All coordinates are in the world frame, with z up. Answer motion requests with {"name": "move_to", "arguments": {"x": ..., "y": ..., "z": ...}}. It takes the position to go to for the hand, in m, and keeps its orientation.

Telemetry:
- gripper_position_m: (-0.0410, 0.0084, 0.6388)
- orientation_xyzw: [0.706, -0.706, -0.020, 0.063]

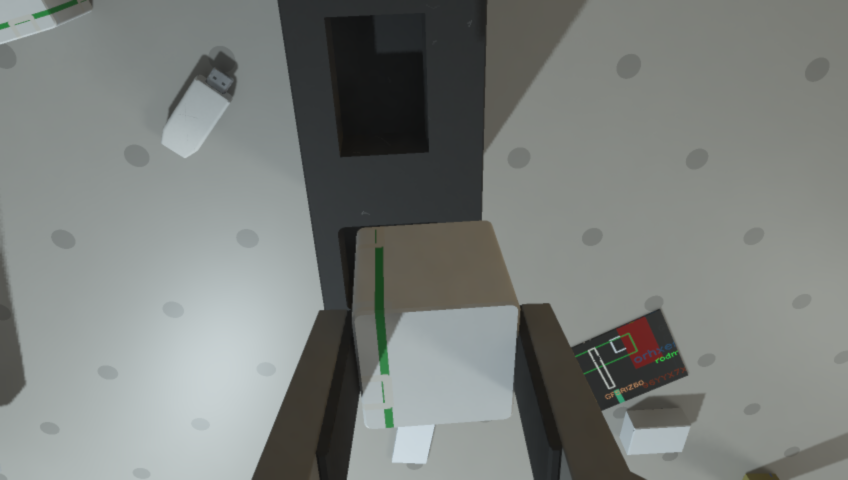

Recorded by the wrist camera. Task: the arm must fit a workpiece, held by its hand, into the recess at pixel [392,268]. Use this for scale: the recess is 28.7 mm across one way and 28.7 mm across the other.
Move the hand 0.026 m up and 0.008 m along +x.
{"name": "move_to", "arguments": {"x": -0.0330, "y": 0.0084, "z": 0.6648}}
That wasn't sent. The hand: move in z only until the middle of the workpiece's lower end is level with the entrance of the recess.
{"name": "move_to", "arguments": {"x": -0.0410, "y": 0.0084, "z": 0.6026}}
